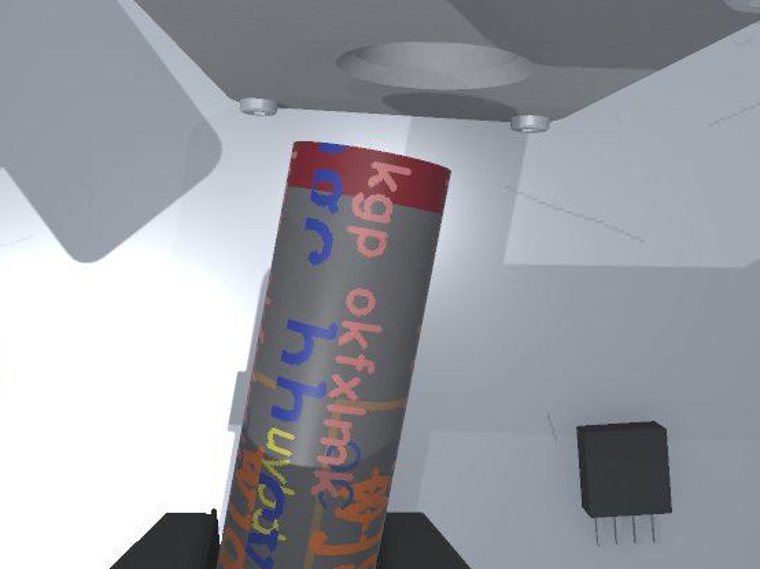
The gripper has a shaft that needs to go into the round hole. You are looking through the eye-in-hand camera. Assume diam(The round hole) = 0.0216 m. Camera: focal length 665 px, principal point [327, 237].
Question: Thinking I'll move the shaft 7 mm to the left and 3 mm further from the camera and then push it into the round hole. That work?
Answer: No. That move goes the wrong way. Tilt the shaft's rear end 7° to the right, pivoting on its leading end. Move the shaft 7 mm to the right and 3 mm further from the camera. Then push it straight in.
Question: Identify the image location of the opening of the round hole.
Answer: [433, 68]
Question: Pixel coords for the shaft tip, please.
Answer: [371, 158]
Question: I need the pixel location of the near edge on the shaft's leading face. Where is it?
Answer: [368, 148]
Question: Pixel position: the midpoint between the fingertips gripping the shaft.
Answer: [295, 534]
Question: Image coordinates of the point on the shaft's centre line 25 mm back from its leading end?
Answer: [336, 349]
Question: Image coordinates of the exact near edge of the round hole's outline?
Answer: [438, 46]
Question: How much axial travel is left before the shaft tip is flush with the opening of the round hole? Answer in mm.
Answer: 12 mm
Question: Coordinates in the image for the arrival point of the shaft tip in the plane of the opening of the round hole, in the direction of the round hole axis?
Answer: [378, 60]
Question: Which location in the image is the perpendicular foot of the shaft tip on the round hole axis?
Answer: [426, 163]
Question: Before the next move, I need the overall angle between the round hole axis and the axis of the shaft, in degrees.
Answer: 7
